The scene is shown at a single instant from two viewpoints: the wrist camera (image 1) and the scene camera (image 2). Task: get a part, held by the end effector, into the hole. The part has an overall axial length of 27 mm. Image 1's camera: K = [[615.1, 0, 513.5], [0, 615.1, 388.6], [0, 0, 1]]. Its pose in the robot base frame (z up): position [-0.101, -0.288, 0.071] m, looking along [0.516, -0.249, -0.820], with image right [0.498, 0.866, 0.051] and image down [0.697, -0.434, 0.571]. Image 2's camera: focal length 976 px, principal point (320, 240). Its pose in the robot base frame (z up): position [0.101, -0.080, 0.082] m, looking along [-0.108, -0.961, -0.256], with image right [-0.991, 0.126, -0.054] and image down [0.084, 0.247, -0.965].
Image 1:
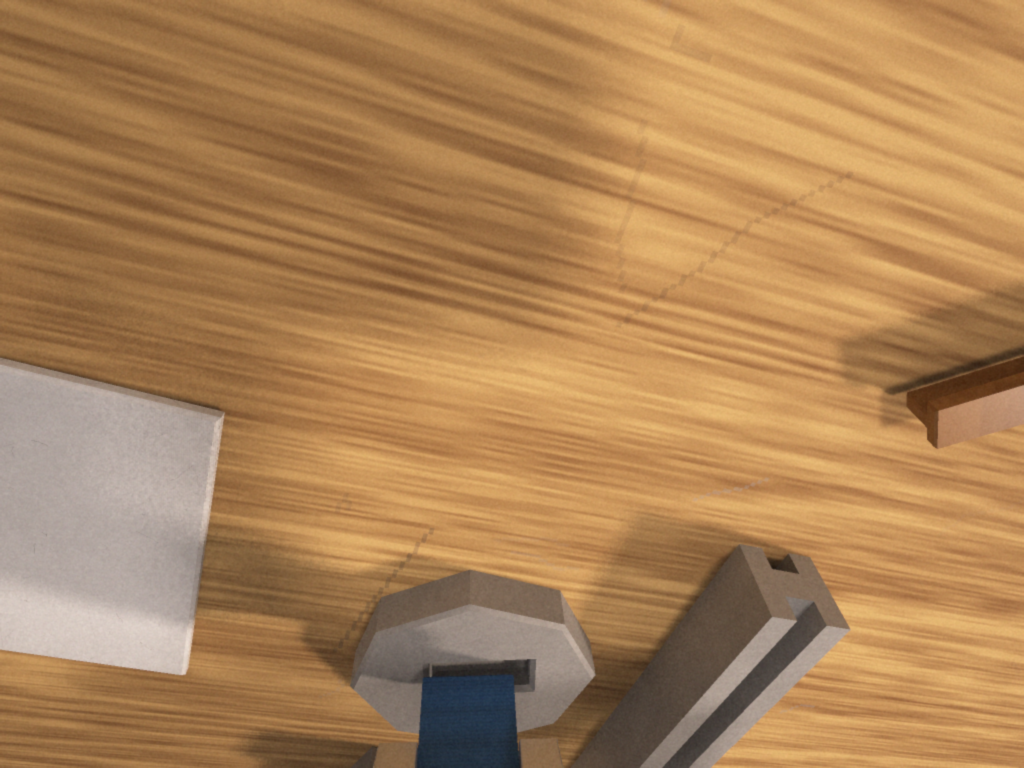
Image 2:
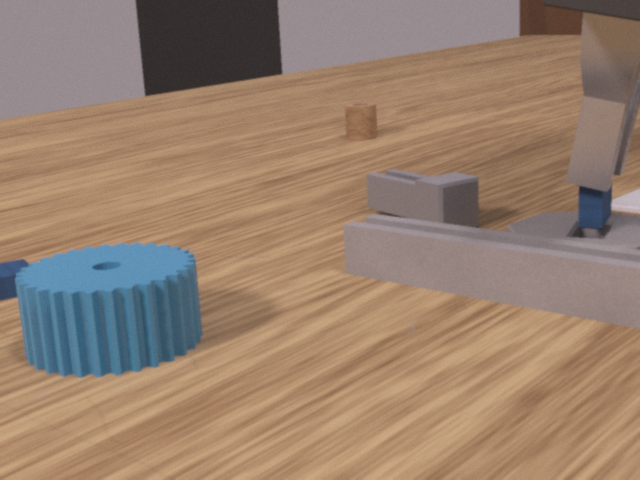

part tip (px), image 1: (468, 684)
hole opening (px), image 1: (480, 678)
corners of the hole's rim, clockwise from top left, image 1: (427, 666), (530, 662), (529, 689), (431, 693)
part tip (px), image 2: (595, 222)
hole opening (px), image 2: (590, 229)
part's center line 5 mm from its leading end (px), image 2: (595, 205)
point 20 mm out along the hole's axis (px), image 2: (591, 161)
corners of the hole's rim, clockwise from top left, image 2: (579, 220), (610, 222), (602, 238), (569, 236)
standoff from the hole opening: 0.002 m
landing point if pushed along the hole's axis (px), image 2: (595, 227)
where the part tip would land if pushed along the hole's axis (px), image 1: (468, 675)
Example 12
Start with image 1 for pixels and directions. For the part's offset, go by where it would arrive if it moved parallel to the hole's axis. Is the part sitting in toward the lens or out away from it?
in
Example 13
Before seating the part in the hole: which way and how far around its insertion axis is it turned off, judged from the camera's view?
clockwise 2.2°
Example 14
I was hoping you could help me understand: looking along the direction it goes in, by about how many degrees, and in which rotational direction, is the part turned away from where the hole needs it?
2.2° clockwise
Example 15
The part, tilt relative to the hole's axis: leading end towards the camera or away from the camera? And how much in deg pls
away, 0.1°
